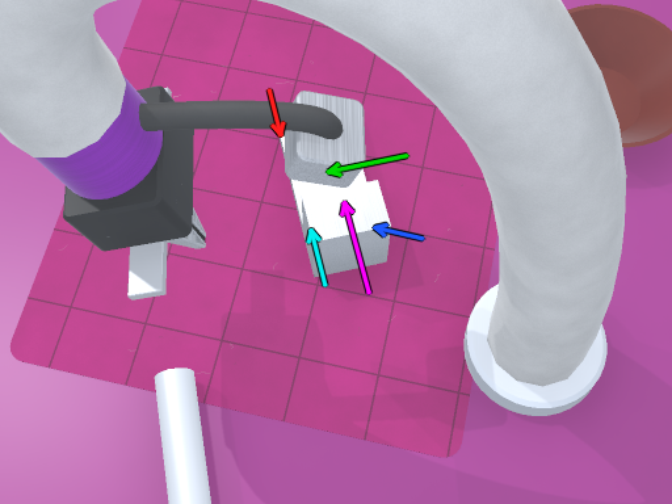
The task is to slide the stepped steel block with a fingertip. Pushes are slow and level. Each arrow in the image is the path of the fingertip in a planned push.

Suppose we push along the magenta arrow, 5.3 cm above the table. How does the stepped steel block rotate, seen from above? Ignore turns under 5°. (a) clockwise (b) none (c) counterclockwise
b
